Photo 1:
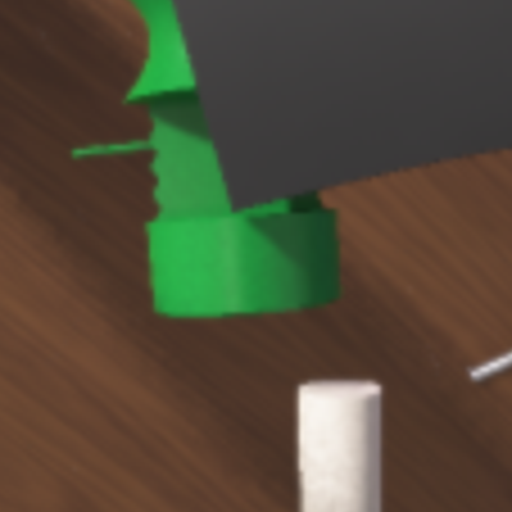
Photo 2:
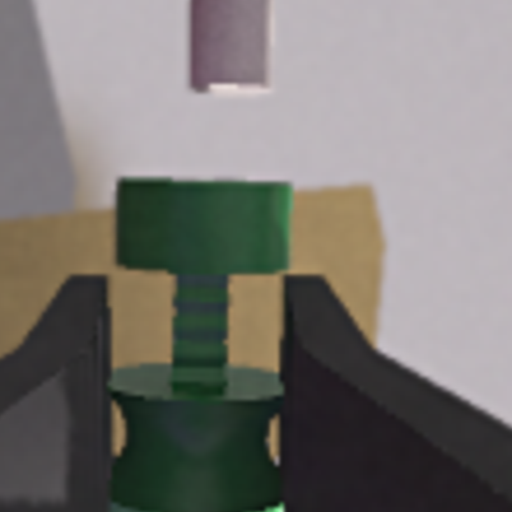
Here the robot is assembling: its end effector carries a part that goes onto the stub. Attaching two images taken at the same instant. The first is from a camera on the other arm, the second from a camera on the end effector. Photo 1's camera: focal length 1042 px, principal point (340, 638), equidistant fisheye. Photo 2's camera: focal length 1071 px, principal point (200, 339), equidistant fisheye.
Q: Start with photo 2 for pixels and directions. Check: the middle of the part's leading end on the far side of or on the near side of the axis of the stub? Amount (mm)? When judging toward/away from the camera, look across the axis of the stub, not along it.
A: 9 mm to the far side

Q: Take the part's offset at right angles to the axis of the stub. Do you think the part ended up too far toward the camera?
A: No

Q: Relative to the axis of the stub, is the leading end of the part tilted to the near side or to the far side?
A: Near side

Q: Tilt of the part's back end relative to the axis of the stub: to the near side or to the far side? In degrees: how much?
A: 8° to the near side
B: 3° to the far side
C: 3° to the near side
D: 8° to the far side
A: B
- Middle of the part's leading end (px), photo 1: (248, 303)
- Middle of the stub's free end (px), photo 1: (340, 388)
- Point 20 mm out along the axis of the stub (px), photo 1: (340, 179)
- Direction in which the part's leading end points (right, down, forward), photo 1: [0.05, 0.90, 0.43]
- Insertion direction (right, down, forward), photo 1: [0.00, 0.90, 0.43]
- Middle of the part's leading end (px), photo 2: (204, 179)
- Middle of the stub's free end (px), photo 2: (230, 89)
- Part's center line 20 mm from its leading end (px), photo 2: (198, 375)
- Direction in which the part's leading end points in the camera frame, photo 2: [0.03, -0.99, -0.16]
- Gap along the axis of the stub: 8 mm
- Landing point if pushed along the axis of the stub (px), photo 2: (206, 99)
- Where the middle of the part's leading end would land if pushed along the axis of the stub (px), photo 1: (250, 385)
